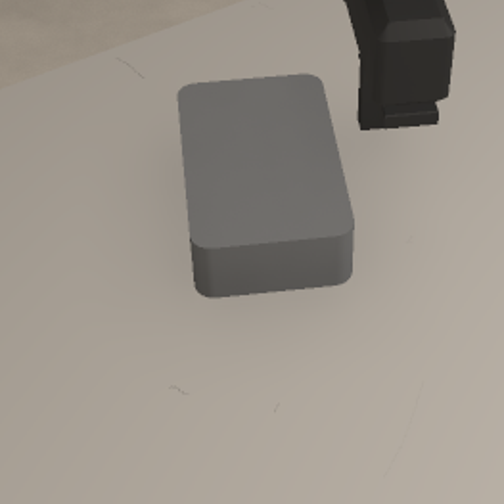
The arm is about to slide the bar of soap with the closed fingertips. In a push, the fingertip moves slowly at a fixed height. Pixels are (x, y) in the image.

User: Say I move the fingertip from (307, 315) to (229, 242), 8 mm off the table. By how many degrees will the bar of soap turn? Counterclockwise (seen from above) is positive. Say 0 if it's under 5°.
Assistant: -12
